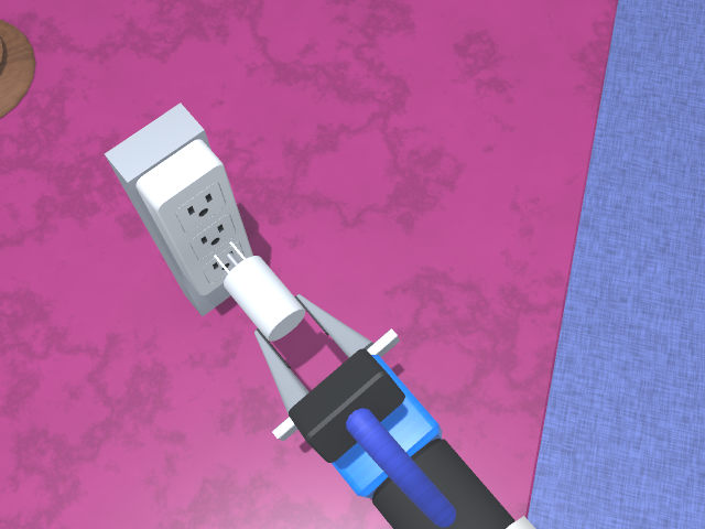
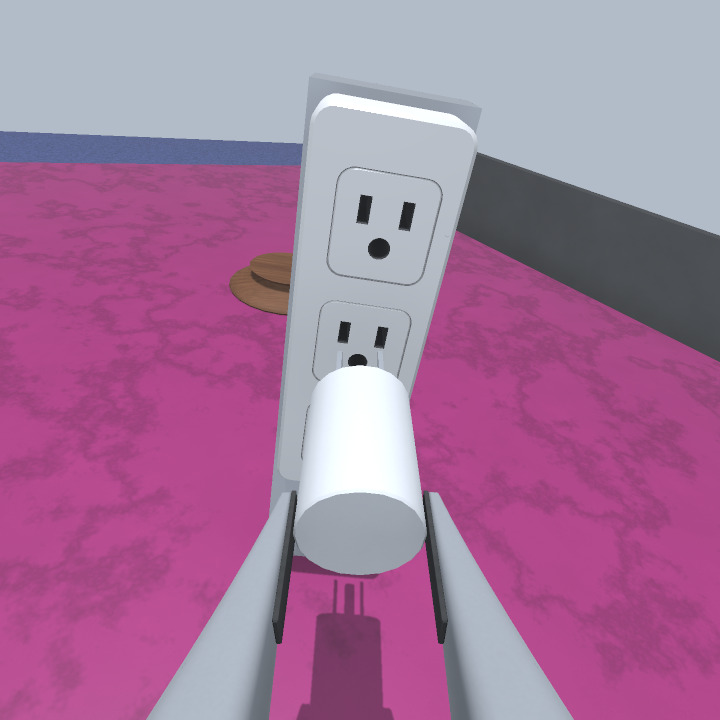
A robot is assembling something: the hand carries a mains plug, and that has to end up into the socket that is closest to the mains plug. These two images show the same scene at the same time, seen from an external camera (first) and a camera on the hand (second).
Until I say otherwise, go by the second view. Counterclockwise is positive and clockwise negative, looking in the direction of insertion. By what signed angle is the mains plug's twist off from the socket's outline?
+9°
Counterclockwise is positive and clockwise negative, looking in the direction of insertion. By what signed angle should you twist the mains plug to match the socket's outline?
-9°
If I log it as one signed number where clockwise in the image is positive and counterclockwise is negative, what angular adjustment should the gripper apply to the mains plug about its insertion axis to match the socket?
9°
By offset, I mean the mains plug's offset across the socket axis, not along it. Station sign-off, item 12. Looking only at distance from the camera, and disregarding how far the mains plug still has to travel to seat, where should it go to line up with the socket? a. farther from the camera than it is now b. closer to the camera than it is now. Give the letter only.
b
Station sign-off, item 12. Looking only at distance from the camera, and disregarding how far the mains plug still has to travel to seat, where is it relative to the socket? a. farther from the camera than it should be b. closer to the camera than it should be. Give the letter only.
a
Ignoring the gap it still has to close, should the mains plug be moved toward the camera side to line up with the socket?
Yes
